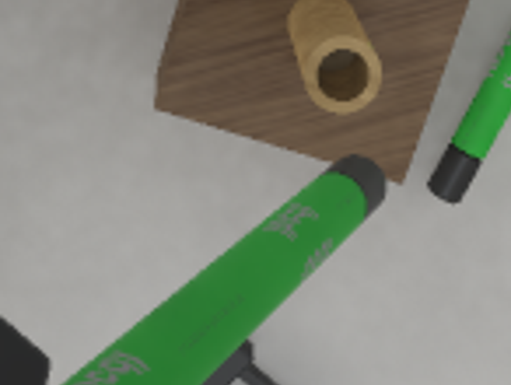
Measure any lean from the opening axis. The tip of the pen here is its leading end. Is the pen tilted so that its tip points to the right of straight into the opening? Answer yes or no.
yes
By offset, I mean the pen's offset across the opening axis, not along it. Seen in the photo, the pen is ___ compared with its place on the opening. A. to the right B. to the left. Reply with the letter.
B
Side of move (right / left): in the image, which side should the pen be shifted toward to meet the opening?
Right
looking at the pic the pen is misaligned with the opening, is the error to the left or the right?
to the left
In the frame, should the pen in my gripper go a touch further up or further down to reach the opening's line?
up
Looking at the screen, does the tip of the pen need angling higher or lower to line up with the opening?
Higher
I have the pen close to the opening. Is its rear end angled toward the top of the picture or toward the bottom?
Top
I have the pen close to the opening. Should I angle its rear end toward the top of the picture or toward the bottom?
Bottom
